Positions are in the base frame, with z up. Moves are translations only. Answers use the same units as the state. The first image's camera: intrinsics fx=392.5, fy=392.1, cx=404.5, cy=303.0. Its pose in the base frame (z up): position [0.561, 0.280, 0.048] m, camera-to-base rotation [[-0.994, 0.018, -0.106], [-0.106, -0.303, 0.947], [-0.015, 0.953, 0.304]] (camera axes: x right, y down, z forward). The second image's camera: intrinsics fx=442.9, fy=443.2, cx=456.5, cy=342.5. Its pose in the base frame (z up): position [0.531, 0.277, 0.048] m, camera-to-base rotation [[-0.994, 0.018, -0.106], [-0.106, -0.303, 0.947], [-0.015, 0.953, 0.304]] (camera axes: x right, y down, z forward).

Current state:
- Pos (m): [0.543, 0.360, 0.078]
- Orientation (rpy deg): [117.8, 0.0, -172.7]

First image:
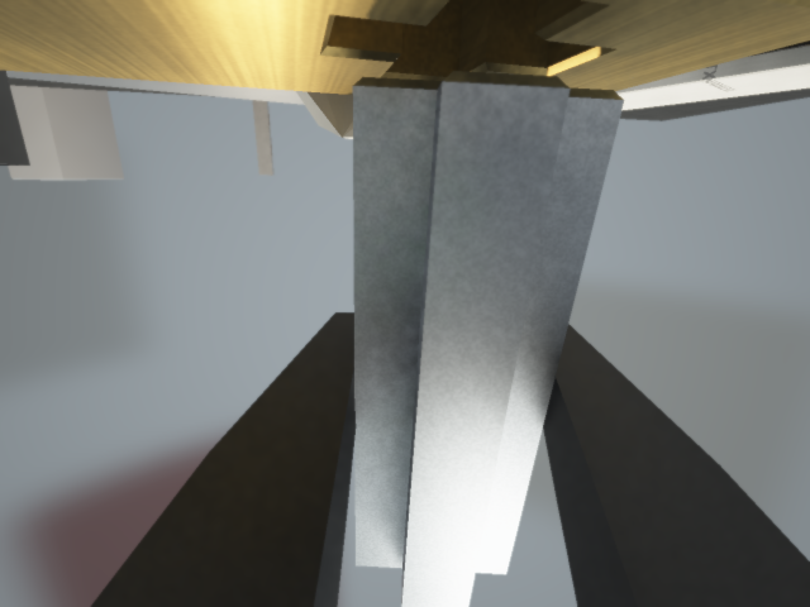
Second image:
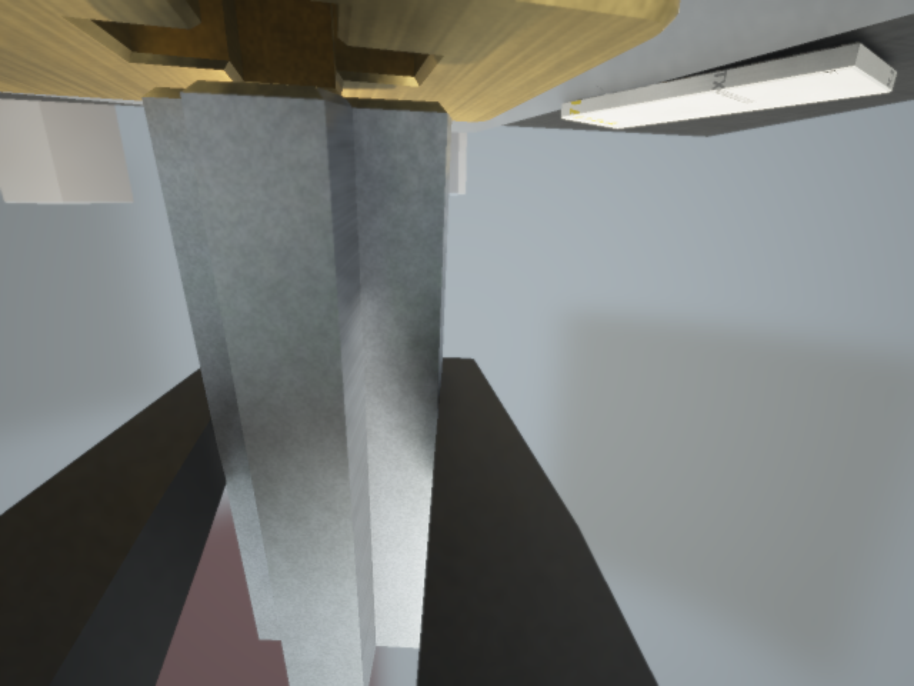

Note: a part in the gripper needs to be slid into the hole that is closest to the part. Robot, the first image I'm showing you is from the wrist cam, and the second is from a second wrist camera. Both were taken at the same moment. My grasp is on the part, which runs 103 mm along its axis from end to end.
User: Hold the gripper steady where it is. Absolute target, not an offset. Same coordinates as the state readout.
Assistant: [0.543, 0.360, 0.078]
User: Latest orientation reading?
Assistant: [117.8, 0.0, -172.7]
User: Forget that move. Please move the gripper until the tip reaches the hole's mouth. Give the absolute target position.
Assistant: [0.546, 0.359, 0.074]
